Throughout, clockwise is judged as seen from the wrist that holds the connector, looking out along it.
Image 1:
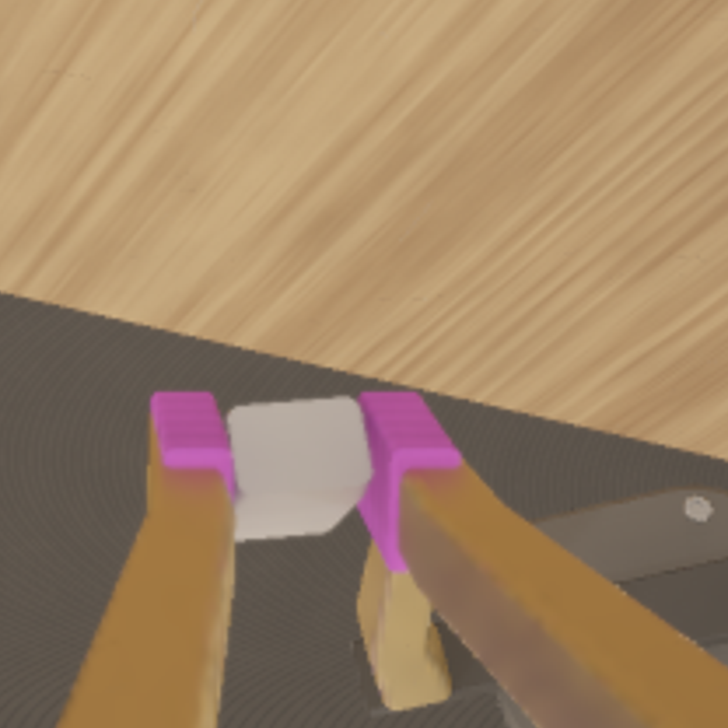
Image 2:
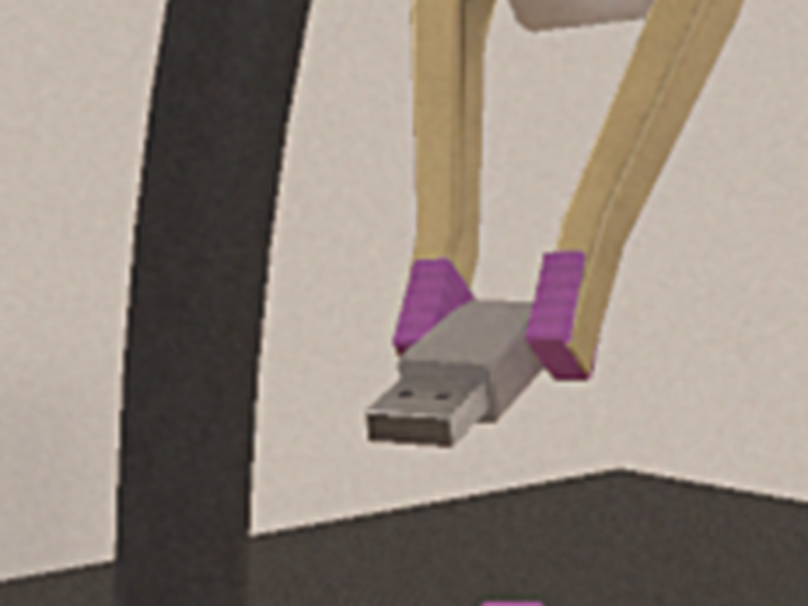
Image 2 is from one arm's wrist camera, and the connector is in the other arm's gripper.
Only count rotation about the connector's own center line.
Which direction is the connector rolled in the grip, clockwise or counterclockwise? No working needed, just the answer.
Counterclockwise
